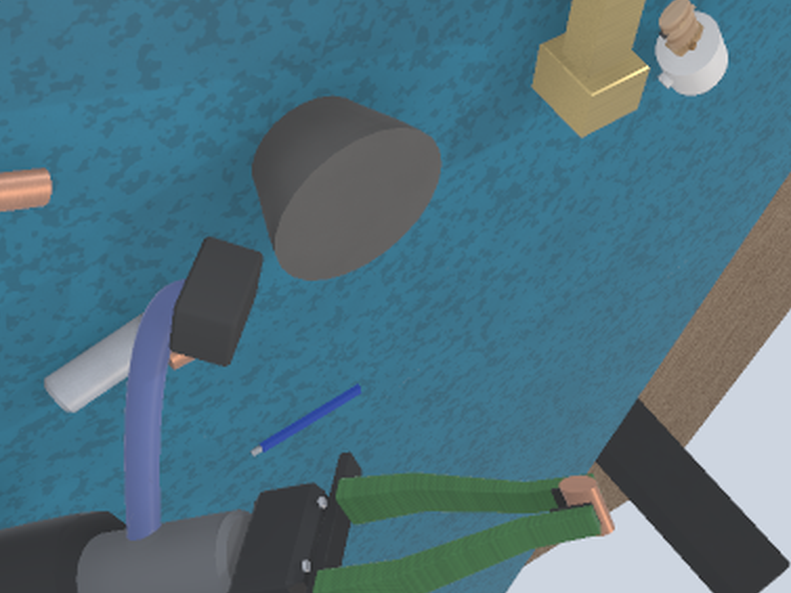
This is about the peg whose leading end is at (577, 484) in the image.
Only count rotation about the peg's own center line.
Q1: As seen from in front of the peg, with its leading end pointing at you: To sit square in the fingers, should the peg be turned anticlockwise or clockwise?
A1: anticlockwise
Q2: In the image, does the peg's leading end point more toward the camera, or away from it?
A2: toward
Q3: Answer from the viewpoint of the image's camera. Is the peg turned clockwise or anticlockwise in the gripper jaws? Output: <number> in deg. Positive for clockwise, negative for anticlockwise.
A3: +12.5
